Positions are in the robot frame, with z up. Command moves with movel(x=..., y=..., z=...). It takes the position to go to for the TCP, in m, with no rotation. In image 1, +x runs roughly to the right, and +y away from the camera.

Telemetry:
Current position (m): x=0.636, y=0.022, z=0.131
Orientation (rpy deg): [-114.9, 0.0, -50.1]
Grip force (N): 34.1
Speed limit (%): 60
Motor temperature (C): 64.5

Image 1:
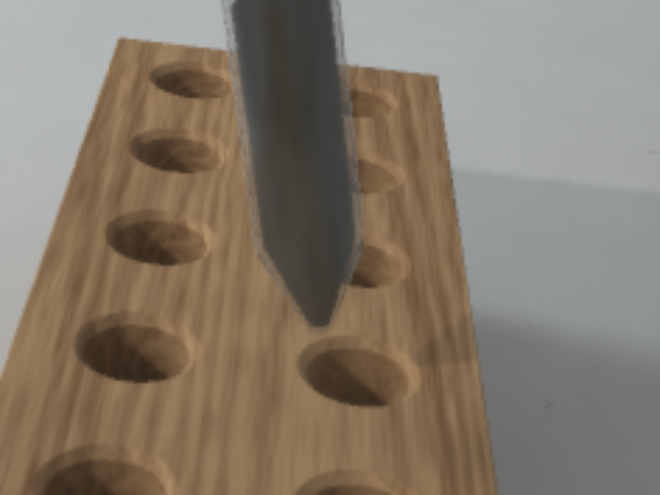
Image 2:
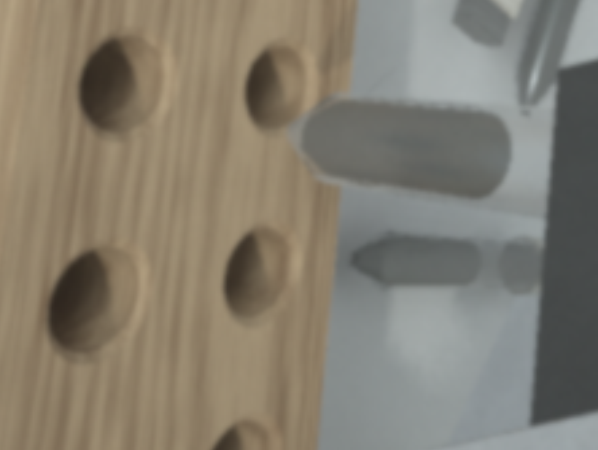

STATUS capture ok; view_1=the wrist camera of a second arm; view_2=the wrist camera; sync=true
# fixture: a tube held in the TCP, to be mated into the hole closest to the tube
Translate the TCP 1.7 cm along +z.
movel(x=0.636, y=0.022, z=0.148)
